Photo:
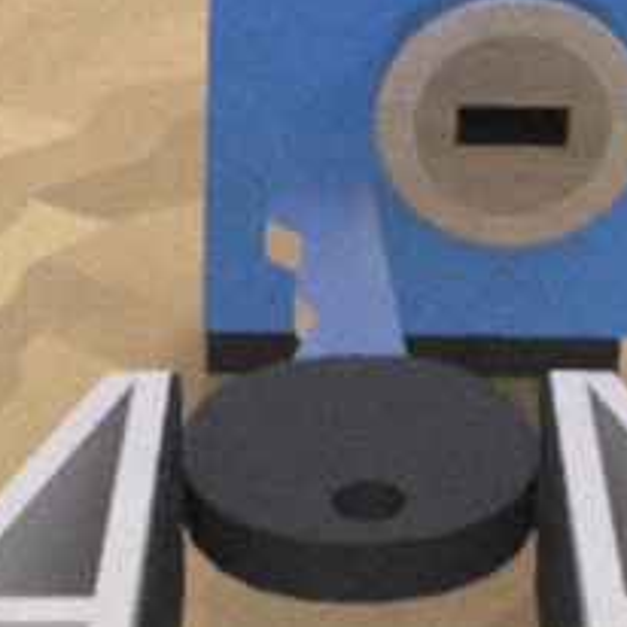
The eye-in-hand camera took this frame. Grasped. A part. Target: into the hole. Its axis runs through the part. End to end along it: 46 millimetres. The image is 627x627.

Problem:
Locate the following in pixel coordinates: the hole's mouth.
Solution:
x=512, y=125

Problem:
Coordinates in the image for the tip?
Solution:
x=311, y=180

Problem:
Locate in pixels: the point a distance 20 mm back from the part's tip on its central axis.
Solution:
x=335, y=326

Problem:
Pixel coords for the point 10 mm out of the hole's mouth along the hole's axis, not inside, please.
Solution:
x=525, y=190

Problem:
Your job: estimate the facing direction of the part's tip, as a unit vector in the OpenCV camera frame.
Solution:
[-0.09, -0.30, 0.95]

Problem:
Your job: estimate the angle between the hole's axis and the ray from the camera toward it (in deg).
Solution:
25

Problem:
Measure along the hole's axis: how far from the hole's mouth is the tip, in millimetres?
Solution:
1.4 mm

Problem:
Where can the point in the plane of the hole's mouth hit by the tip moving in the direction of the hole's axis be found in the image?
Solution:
x=310, y=171

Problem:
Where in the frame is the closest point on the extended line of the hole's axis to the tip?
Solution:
x=514, y=134

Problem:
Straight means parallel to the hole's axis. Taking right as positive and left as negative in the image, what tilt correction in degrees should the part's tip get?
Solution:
3°

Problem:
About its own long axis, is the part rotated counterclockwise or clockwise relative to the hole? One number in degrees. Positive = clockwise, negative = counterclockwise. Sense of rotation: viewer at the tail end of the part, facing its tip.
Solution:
-2

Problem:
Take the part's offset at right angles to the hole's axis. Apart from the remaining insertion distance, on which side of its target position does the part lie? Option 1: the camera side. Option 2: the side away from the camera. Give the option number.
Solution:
2

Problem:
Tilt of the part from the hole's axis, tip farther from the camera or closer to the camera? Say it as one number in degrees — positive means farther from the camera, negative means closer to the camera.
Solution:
-1

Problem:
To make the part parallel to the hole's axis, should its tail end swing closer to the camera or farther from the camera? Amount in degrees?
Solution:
1° closer
